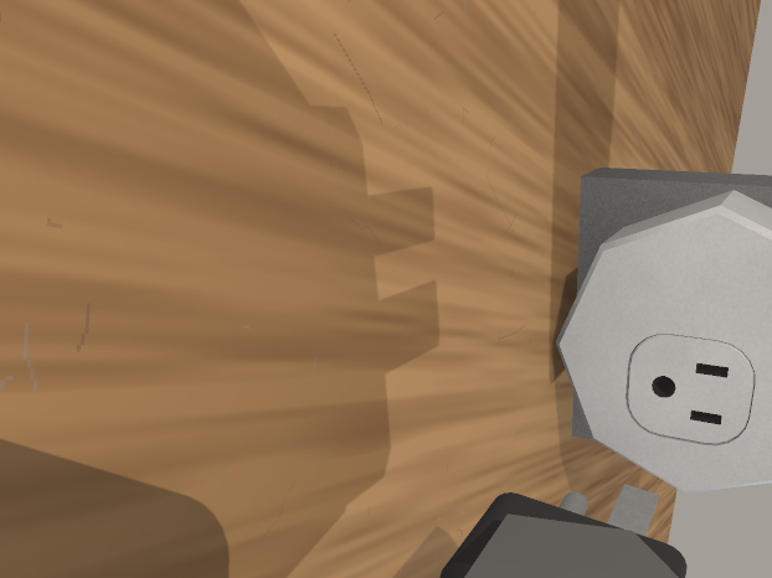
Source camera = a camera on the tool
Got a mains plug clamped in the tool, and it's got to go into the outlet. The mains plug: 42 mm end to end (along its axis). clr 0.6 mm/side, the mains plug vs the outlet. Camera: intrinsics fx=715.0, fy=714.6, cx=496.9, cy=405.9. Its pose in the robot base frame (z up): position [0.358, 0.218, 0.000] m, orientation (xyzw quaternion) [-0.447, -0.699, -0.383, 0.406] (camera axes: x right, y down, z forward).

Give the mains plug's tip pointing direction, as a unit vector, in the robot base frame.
[-0.66, 0.75, -0.05]
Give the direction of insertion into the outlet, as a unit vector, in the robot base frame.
[-0.68, 0.73, 0.00]
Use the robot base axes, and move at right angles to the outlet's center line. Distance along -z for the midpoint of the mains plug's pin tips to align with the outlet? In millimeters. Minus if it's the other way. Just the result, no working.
-3.7
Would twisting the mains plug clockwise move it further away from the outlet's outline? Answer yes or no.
Yes
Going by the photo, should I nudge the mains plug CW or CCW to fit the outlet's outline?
Nudge it 8° CCW.
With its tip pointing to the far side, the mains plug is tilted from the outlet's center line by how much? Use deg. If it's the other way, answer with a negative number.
+3
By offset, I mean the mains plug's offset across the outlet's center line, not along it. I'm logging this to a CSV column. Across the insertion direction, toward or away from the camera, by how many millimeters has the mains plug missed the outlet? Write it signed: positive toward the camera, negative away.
-2.1
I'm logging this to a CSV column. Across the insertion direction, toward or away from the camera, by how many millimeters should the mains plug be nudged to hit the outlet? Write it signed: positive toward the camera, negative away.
2.1
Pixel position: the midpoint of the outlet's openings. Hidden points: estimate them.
[687, 390]
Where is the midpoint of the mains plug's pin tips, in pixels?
[606, 511]
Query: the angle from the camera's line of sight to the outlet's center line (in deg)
26°
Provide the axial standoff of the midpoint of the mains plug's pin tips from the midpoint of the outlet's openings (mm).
55.9 mm
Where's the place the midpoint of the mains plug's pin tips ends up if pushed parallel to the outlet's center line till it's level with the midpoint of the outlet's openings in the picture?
[672, 391]
